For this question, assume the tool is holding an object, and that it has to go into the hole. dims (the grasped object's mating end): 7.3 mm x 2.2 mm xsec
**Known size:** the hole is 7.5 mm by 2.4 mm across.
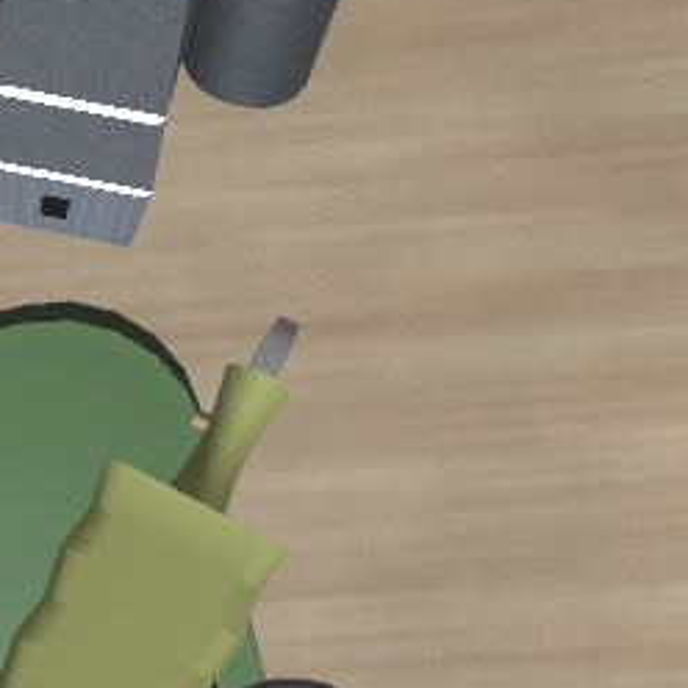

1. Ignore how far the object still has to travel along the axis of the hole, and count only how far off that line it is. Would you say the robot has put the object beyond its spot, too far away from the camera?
No

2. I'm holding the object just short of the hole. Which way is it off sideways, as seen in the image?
Right.

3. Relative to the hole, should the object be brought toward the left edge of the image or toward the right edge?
It should be brought toward the left edge.

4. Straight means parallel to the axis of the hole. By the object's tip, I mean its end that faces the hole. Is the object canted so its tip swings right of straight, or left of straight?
Right

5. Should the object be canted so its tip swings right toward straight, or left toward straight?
Left

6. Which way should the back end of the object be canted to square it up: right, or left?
It should be canted right.
